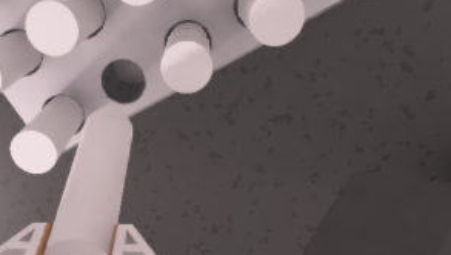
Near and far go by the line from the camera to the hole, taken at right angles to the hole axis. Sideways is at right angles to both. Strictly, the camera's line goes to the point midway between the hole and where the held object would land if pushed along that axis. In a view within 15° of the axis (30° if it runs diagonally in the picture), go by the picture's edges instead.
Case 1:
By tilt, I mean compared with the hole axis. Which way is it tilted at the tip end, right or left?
left
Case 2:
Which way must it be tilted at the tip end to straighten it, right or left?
right
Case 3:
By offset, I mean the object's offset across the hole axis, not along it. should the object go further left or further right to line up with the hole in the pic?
further left
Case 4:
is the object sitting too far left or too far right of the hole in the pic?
too far right
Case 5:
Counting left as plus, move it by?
2 mm
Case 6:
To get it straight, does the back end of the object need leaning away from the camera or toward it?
Toward the camera
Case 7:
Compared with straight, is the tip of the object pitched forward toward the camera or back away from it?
The tip is pitched forward toward the camera.
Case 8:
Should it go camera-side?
Yes.
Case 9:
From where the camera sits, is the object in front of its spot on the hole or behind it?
behind
